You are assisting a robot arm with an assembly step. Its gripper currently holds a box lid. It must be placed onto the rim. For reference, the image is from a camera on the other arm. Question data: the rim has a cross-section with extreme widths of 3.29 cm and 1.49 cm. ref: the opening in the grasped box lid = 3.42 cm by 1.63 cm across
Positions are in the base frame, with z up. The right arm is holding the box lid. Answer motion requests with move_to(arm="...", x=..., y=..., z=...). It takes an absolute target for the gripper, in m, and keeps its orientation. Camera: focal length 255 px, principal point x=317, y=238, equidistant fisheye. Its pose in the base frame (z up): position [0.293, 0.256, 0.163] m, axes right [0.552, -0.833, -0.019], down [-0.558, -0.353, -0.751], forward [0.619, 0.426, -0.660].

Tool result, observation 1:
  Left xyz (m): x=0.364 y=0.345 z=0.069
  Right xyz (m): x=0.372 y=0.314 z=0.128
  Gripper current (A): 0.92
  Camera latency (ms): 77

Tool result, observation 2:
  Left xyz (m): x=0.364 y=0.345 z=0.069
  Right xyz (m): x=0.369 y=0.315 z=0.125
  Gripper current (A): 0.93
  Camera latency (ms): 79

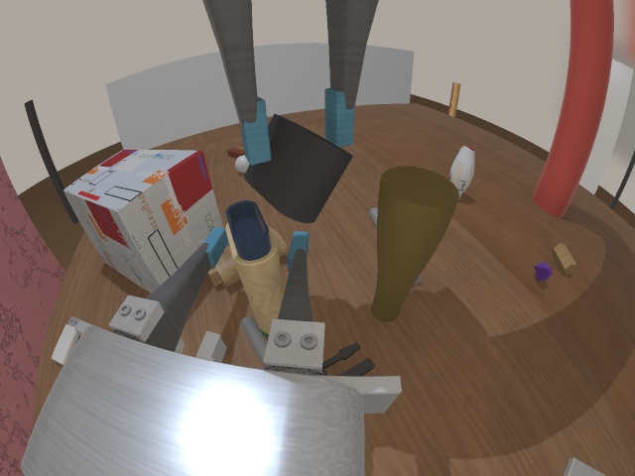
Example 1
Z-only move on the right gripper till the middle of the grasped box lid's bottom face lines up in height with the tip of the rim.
move_to(arm="right", x=0.369, y=0.315, z=0.117)
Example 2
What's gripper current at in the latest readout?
0.93 A
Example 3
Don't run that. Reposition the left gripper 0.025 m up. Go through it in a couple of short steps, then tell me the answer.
Now at x=0.364 y=0.345 z=0.069
Move by x=0.000 y=0.000 z=0.025
x: 0.364 + 0.000 = 0.364
y: 0.345 + 0.000 = 0.345
z: 0.069 + 0.025 = 0.094
So: move_to(arm="left", x=0.364, y=0.345, z=0.094)
